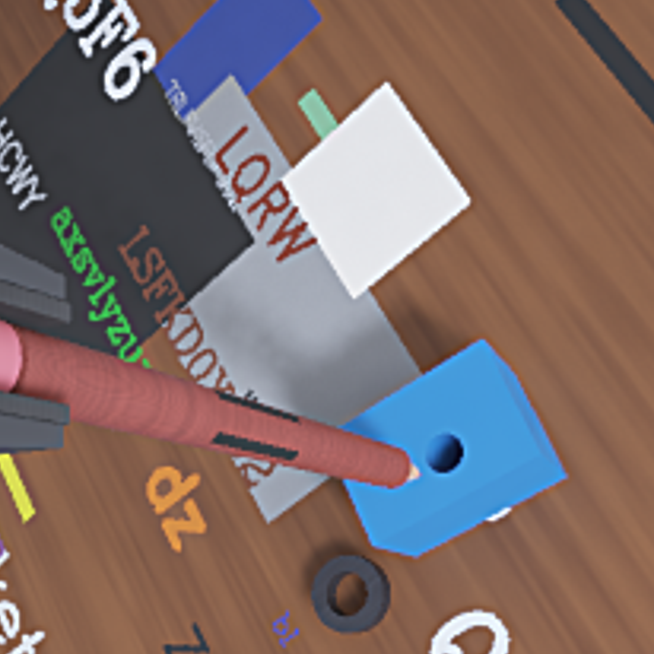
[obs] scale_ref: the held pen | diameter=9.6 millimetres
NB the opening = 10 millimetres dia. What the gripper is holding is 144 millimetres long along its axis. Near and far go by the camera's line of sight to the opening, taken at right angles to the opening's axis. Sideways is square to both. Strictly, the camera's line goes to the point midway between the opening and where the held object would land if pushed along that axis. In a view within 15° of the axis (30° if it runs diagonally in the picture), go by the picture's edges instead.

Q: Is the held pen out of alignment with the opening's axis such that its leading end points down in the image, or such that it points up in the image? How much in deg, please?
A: 4 deg up
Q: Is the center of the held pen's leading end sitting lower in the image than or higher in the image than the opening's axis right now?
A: Lower
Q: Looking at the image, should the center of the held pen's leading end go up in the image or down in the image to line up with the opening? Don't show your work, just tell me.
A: Up
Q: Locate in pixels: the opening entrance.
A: (443, 453)
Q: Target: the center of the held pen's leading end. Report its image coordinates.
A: (419, 474)
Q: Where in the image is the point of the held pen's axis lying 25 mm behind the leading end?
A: (375, 463)
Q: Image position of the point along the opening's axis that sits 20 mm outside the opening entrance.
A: (416, 436)
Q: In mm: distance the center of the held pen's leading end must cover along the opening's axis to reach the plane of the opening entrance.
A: 7 mm
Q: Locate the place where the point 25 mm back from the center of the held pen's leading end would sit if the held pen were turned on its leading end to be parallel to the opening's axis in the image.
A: (380, 455)
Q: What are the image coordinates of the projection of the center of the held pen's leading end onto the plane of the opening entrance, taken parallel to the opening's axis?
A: (428, 479)
